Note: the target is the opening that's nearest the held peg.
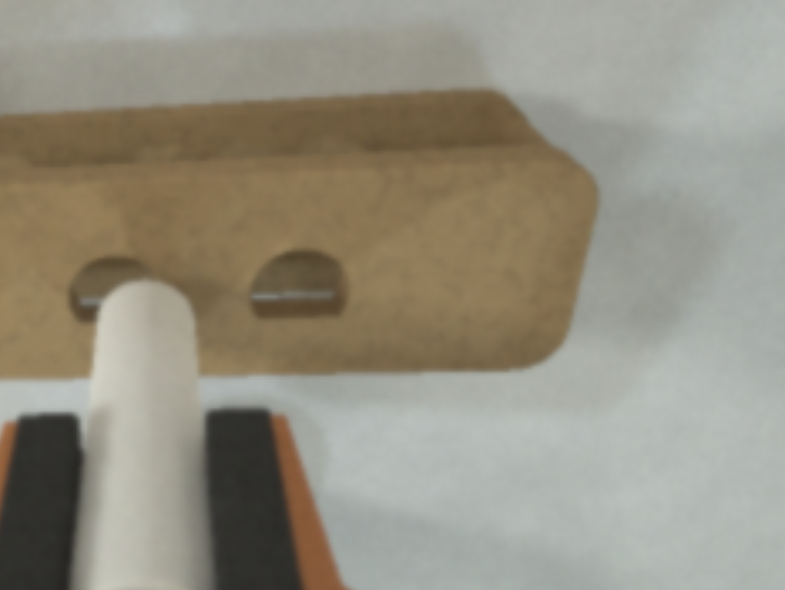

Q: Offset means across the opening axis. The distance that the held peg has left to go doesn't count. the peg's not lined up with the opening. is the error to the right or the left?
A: to the right

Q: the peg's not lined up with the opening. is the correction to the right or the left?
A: to the left

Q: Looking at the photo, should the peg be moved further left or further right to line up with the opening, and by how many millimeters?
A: Further left, 5.1 mm

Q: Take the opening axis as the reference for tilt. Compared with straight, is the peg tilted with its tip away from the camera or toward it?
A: It's tilted with its tip away from the camera.

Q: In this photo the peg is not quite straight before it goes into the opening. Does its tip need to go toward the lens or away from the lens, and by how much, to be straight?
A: Toward the lens, 2°

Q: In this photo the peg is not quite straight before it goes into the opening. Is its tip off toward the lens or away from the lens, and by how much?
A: Away from the lens, 2°

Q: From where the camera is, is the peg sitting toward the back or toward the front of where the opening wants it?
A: back
